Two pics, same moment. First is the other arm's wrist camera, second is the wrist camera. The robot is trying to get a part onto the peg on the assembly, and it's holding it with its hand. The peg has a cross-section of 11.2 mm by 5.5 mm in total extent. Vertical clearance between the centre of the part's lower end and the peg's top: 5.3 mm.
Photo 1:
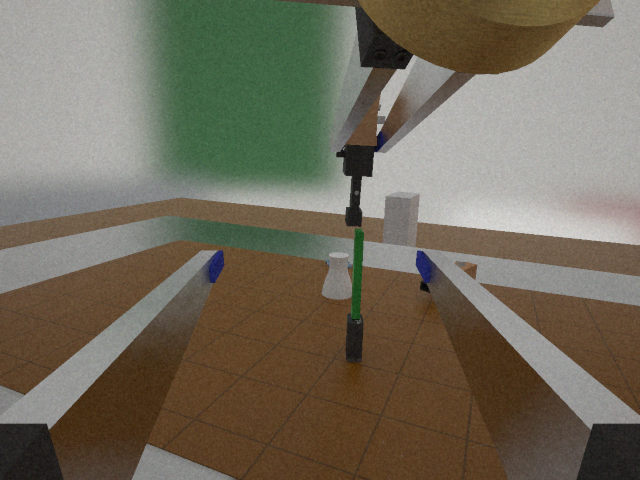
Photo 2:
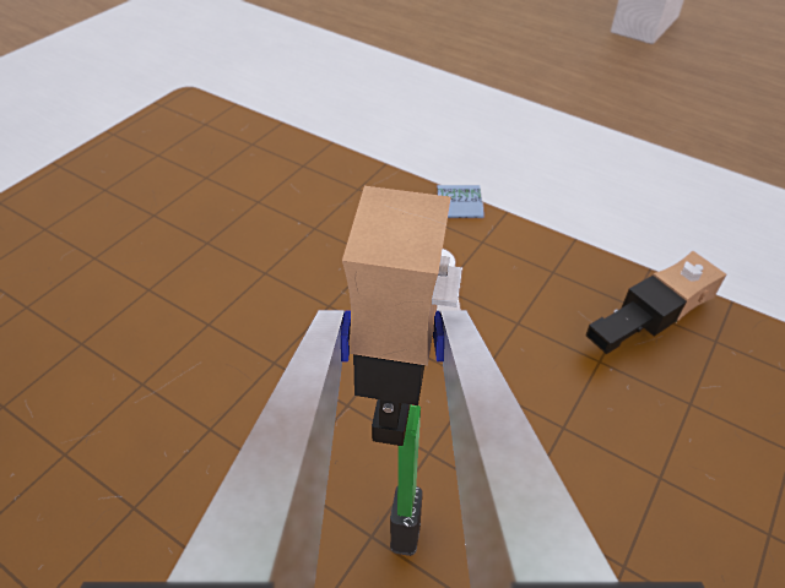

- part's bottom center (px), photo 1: (353, 223)
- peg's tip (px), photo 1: (359, 229)
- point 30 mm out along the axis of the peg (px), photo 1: (361, 185)
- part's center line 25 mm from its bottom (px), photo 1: (355, 186)
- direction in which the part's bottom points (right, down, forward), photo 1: [-0.05, 0.96, 0.28]
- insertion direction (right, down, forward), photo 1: [-0.02, 0.97, 0.24]
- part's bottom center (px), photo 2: (391, 421)
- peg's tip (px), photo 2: (410, 417)
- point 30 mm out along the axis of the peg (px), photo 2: (412, 361)
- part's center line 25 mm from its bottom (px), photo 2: (393, 378)
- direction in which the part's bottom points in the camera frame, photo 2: [-0.02, 0.64, 0.77]
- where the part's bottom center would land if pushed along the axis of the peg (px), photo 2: (391, 430)
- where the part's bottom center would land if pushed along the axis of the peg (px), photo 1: (352, 231)
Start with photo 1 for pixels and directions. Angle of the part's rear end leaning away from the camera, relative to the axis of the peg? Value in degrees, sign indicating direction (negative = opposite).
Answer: -2.3
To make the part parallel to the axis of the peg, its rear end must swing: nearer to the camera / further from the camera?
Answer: further
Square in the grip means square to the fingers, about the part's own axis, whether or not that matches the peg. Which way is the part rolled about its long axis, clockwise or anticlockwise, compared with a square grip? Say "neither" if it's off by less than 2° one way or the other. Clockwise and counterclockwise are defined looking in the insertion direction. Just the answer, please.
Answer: clockwise
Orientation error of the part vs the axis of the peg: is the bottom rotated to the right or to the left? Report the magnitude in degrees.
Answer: 1.8° left
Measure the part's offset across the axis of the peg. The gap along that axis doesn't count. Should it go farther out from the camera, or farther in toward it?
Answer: Farther out from the camera, 6.2 mm.
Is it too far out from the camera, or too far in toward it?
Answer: Too far in toward the camera, 6.2 mm.
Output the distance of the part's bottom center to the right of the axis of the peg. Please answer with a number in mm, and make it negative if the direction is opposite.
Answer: -4.4
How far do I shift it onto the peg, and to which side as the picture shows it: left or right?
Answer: 4.4 mm to the right
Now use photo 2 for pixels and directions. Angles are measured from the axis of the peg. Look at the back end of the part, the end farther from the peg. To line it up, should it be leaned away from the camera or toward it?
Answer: Away
